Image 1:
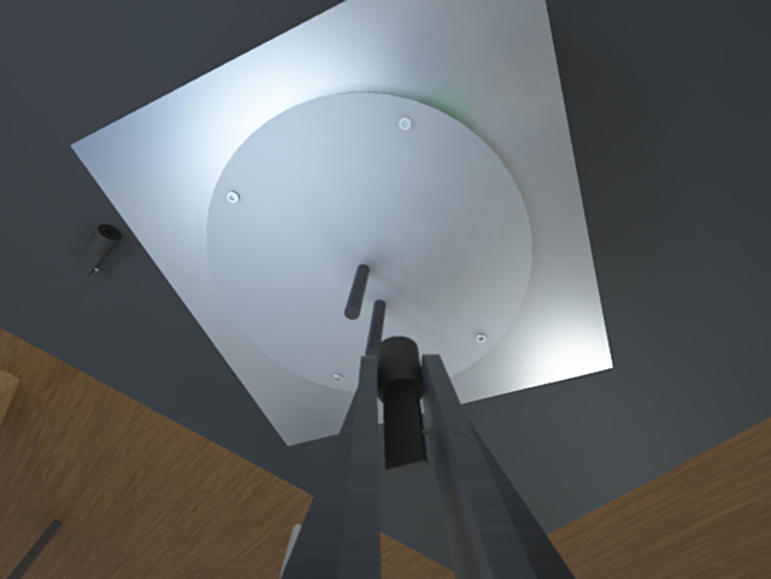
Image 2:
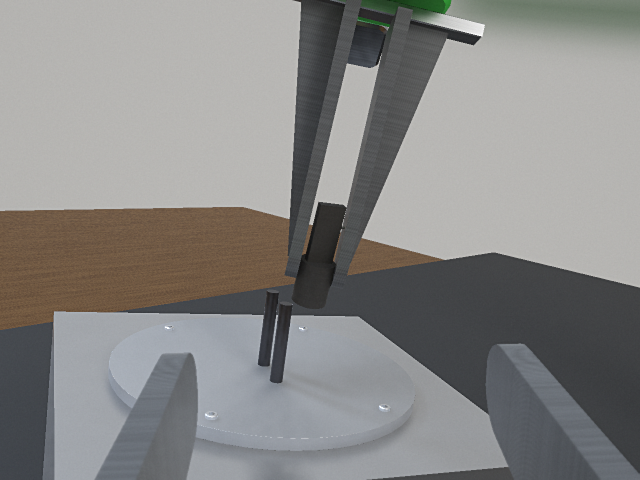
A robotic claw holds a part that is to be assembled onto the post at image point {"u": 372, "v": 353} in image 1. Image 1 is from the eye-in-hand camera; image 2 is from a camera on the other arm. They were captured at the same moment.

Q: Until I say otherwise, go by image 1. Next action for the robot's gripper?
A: Swing the part's rear end 6° to the left and 8° nearer to the camera, pivoting on its leading end. Shift the part 8.7 mm to the left and 3.6 mm further from the camera. Then push it straight on.
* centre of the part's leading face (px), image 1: [397, 350]
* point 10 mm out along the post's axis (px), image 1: [369, 371]
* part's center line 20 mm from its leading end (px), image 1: [401, 397]
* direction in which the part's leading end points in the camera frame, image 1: [-0.03, -0.60, 0.80]
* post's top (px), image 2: [286, 303]
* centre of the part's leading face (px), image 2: [308, 301]
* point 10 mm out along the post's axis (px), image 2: [289, 280]
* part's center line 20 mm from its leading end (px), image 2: [319, 257]
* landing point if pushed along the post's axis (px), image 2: [307, 304]
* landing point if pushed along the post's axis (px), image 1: [397, 347]
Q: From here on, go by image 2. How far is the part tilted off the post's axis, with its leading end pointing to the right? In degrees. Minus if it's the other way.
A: -6
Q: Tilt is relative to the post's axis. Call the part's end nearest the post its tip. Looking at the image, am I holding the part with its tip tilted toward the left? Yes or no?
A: Yes
